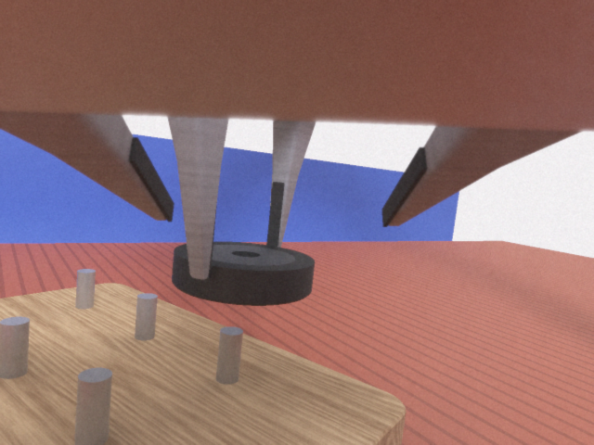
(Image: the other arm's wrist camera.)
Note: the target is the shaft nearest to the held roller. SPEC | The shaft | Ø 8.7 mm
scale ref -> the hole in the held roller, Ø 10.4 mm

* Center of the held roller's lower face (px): (243, 284)
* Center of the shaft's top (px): (231, 330)
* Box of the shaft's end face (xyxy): [220, 326, 243, 335]
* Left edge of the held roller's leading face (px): (172, 279)
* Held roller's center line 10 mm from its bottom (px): (245, 257)
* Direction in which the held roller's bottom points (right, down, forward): [-0.11, 0.99, 0.11]
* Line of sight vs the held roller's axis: 75.0°
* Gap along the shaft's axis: 19.3 mm
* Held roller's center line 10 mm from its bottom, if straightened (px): (245, 257)
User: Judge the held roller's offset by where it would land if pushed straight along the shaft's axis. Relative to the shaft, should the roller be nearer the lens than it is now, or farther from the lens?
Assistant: Farther
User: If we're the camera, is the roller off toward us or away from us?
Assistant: toward us
